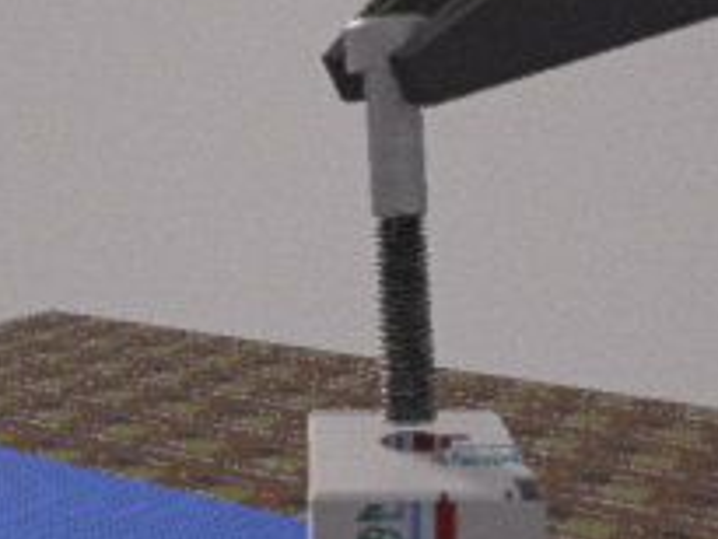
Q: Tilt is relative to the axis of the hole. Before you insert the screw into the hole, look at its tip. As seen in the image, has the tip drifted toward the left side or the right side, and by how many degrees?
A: The right side, 3.3 degrees
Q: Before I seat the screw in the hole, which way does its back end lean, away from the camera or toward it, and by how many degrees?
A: Away from the camera, by 4.6 degrees.
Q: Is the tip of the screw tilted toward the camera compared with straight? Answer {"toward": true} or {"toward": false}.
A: {"toward": true}
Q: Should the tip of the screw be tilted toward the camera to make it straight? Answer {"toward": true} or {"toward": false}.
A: {"toward": false}
